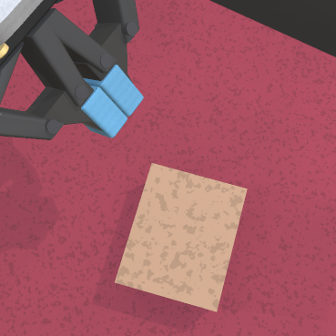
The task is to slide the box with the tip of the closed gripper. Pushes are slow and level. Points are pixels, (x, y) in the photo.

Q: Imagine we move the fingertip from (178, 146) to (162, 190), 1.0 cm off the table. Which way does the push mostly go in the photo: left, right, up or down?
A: down

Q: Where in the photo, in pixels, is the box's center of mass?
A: (182, 237)

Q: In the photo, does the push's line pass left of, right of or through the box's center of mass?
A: Left of it

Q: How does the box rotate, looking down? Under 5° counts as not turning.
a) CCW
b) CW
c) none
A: a
